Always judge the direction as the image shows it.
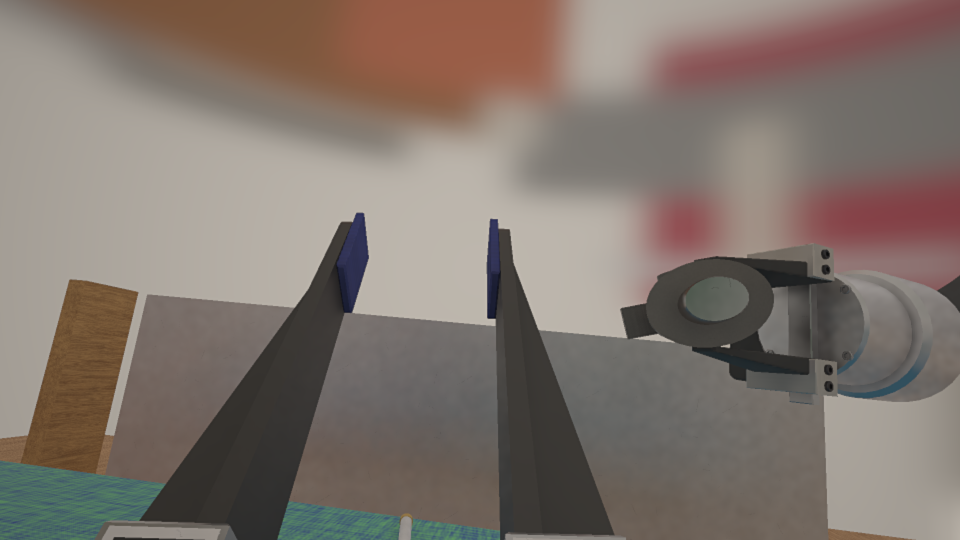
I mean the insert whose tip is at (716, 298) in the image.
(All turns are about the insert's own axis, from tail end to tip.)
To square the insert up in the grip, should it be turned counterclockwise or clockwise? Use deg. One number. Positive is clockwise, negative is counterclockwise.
+16
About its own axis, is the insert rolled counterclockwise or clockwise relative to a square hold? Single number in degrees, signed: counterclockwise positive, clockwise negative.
+16
